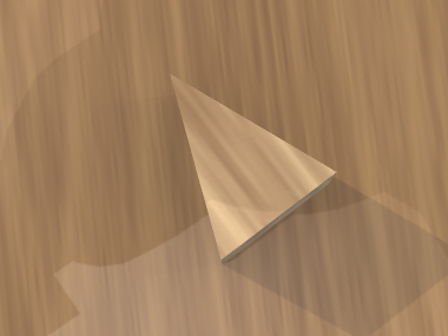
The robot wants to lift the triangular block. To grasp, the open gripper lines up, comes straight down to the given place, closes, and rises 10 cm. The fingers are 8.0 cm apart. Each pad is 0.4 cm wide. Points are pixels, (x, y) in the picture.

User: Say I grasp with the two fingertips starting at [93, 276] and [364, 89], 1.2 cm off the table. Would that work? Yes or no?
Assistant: Yes
